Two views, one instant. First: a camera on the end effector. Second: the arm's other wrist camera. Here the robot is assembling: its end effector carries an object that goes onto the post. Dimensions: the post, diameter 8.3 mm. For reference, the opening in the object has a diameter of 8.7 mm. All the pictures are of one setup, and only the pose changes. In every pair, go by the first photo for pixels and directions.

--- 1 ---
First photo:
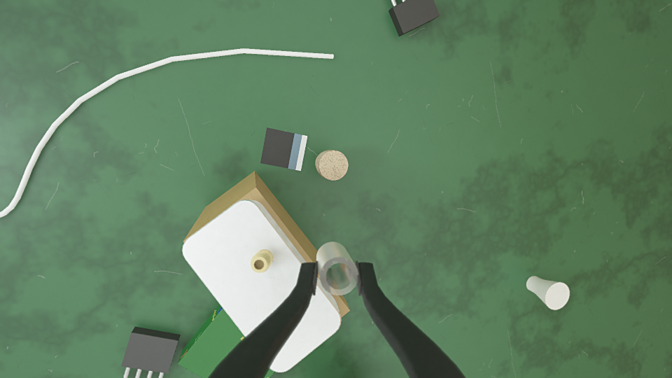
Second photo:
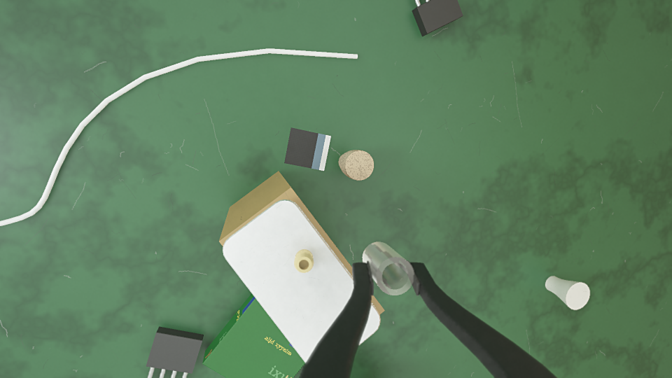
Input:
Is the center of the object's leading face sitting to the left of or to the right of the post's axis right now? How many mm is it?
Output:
29 mm right
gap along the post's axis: 6 mm

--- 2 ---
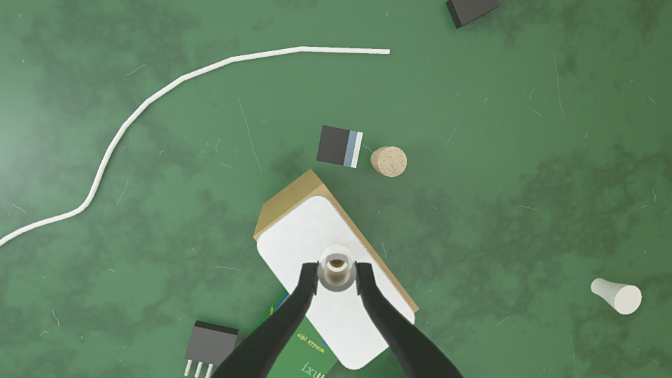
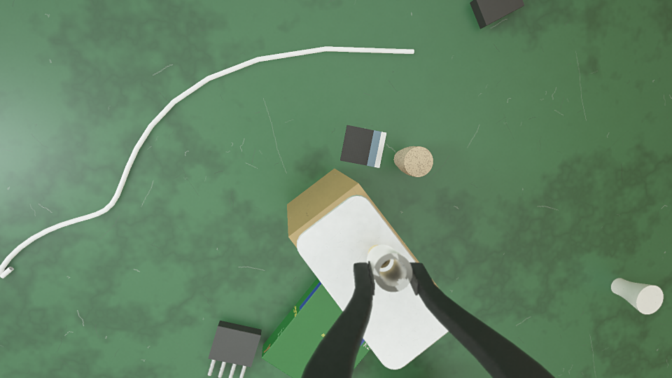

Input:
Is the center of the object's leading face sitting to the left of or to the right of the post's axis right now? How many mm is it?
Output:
0 mm
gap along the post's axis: 2 mm

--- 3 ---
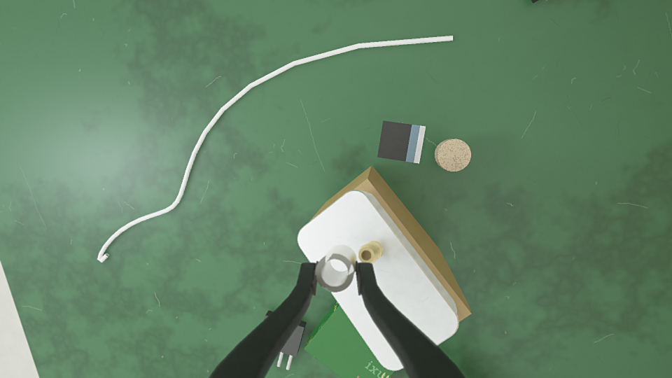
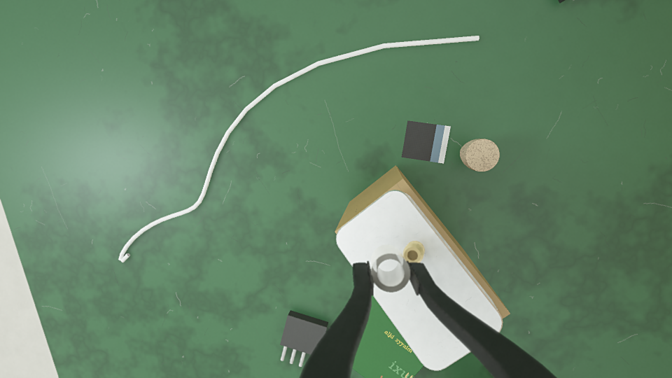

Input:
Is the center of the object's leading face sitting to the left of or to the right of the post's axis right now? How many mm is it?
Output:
10 mm left
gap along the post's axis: 1 mm

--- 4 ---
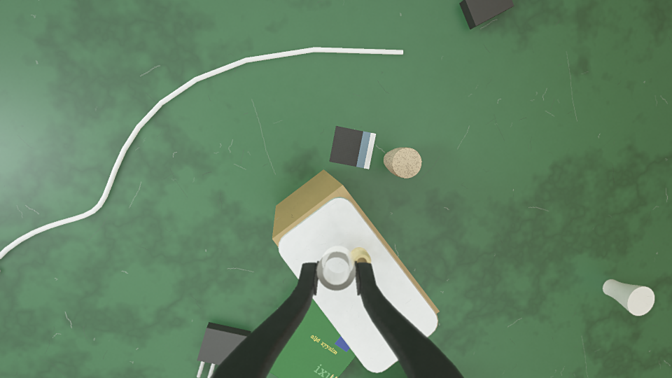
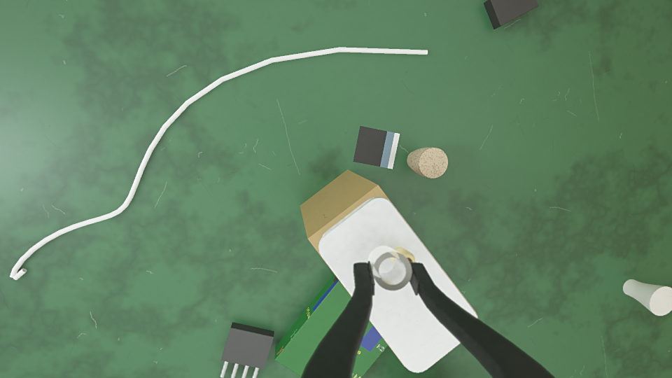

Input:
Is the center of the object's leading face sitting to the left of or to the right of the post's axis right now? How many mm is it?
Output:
10 mm left
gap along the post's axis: 1 mm
